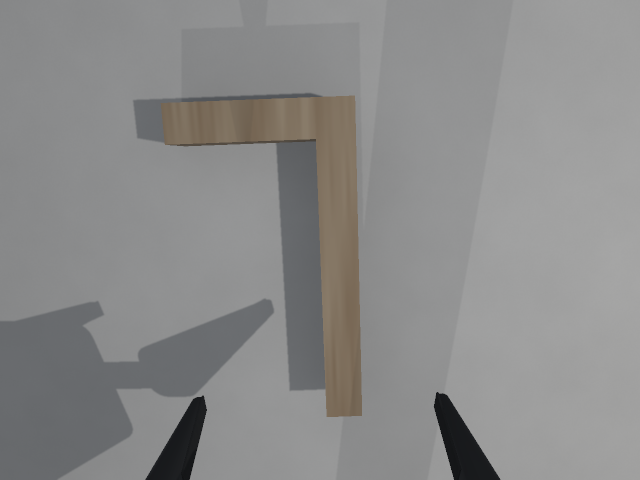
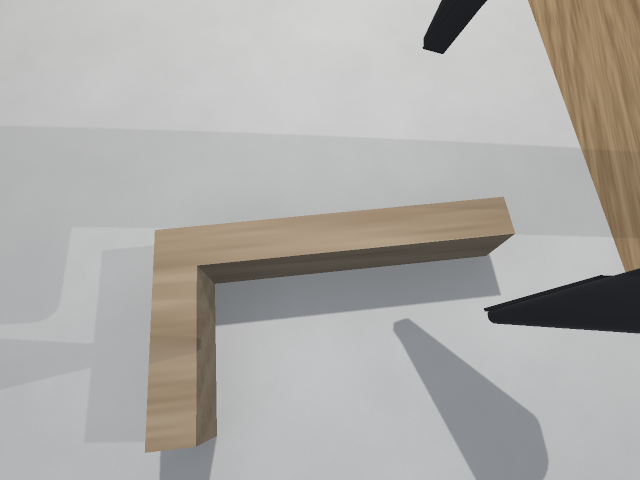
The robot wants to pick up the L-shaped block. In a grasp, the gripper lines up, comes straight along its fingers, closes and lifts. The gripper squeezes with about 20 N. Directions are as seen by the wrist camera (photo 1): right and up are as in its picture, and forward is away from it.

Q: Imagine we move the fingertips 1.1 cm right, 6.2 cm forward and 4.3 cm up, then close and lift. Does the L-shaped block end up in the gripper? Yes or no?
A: Yes

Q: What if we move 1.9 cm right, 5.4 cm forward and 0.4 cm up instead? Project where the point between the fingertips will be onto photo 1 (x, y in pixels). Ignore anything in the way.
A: [363, 348]

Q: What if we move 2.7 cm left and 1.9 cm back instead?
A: [223, 425]

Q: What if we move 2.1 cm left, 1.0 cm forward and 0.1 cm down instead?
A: [260, 391]

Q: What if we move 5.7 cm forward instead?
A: [320, 355]

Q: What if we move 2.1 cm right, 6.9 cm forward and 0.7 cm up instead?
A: [364, 332]

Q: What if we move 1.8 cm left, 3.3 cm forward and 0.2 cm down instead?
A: [275, 376]

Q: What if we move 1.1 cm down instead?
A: [320, 434]
